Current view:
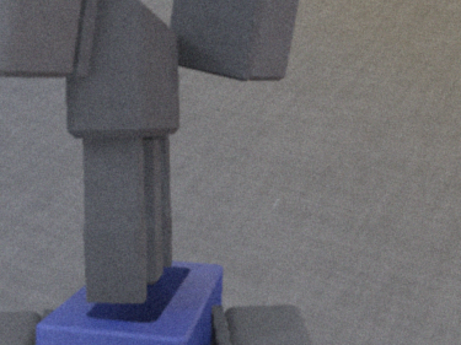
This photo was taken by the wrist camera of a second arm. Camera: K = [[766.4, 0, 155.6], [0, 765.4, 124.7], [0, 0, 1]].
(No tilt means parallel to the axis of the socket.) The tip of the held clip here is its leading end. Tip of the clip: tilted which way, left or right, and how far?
3.4° to the right
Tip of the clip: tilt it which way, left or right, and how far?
3.4° to the left
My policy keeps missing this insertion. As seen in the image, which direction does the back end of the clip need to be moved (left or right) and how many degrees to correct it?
Right, 3.4 degrees
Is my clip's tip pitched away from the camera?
No.
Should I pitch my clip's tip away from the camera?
Yes.
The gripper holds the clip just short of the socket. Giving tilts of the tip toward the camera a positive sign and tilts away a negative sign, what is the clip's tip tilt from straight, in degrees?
+2.1°
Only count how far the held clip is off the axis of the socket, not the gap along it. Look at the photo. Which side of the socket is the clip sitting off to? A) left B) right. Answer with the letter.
A
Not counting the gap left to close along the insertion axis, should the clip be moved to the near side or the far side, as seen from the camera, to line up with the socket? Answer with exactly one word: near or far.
near
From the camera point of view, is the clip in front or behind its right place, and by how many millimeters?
Behind, 2 mm
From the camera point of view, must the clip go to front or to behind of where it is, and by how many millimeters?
To front, 2 mm
